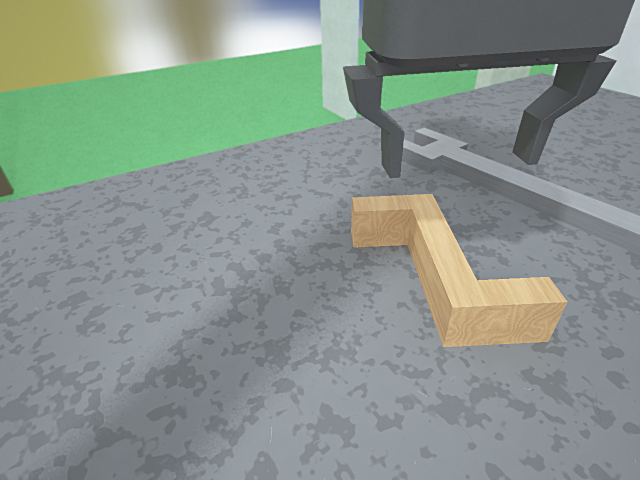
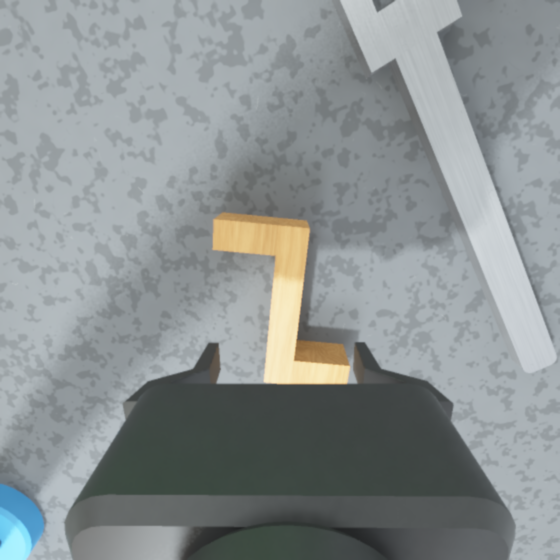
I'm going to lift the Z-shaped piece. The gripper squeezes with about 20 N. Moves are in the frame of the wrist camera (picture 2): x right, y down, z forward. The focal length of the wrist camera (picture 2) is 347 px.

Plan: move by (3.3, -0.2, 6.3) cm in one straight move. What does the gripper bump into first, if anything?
The Z-shaped piece
